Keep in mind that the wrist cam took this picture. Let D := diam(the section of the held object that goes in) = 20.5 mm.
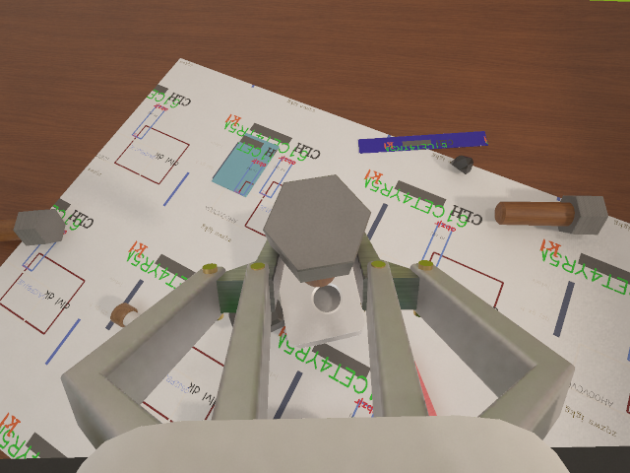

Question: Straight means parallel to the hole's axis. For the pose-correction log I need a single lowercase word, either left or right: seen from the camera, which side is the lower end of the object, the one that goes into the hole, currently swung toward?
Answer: left
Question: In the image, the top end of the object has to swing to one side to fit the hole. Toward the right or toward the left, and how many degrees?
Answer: Toward the left, 5°
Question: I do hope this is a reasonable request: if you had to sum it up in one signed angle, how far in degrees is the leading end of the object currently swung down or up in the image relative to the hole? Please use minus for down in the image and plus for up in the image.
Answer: +4°
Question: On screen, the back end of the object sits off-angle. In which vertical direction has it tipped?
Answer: Down
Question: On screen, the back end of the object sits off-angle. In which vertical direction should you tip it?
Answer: Up
